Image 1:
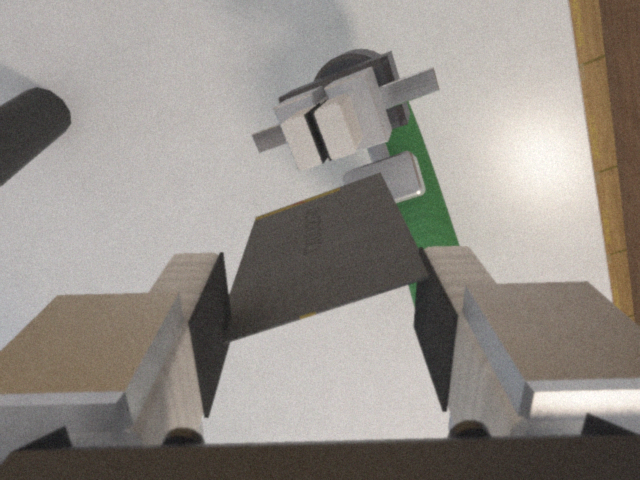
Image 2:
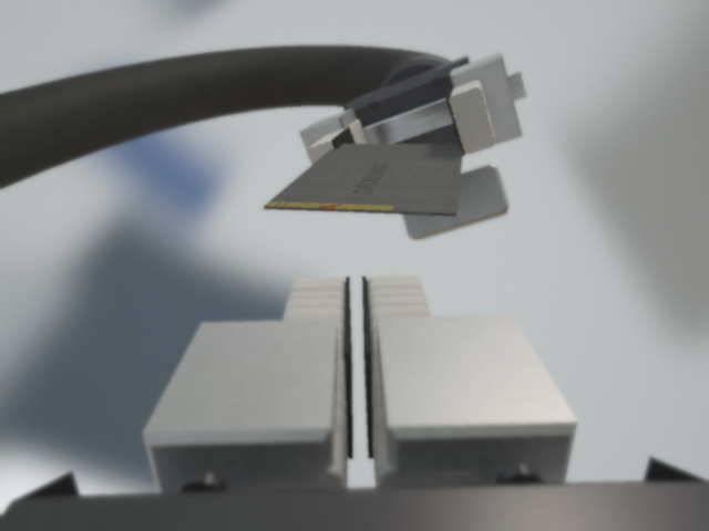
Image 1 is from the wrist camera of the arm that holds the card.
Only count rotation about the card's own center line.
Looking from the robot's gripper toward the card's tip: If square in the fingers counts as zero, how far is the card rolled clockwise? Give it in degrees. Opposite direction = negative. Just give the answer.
-19
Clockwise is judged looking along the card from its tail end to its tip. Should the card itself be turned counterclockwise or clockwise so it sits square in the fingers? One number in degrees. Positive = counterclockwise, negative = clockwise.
-19
